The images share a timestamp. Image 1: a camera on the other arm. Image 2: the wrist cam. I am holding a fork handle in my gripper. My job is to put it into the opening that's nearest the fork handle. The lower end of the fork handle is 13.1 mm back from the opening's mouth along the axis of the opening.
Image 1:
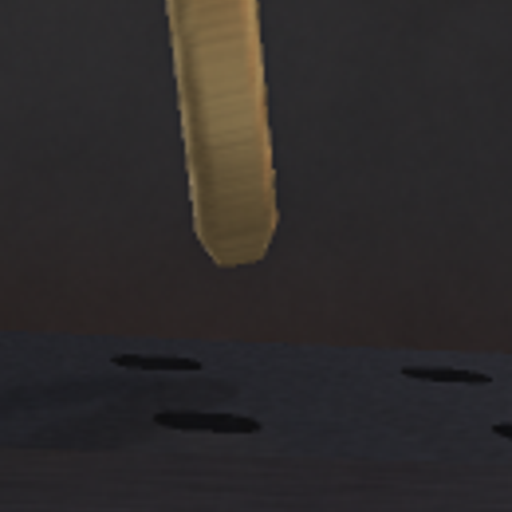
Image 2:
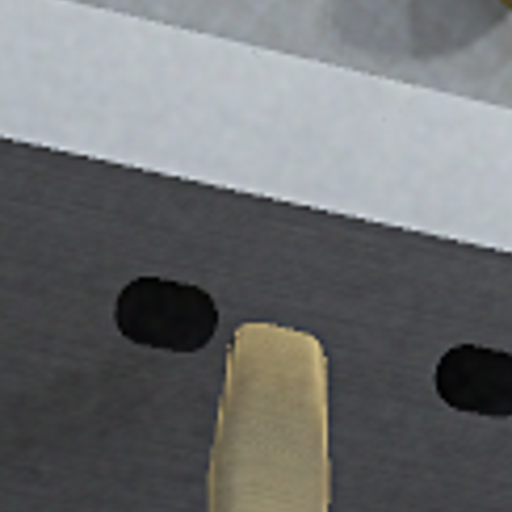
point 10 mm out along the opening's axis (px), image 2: (190, 321)
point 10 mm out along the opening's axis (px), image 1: (165, 280)

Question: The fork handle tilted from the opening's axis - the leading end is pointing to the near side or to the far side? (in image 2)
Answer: far side

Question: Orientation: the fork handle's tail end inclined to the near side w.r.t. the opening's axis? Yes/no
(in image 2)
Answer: yes
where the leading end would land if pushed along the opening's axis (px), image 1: (227, 367)
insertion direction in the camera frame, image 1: [-0.07, 0.95, 0.29]
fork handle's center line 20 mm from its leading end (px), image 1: (221, 90)
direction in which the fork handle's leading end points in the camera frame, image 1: [0.17, 0.86, 0.49]
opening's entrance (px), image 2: (166, 314)
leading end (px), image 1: (240, 258)

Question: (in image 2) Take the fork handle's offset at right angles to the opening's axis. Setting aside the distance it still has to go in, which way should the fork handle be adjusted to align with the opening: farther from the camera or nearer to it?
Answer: Nearer
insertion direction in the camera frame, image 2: [-0.30, 0.12, 0.95]
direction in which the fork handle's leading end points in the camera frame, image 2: [0.00, 0.00, 1.00]
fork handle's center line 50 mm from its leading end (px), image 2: (269, 474)
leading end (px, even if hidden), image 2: (277, 346)
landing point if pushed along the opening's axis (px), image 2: (241, 336)
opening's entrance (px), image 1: (157, 362)

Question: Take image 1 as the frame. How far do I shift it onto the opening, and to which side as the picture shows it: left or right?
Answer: 8 mm to the left

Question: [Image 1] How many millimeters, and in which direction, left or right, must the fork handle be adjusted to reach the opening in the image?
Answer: 8 mm, left

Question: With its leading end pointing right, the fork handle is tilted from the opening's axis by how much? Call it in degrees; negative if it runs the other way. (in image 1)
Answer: 12.3

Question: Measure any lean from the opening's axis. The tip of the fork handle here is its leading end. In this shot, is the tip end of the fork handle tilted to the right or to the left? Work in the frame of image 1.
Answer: It's tilted to the right.
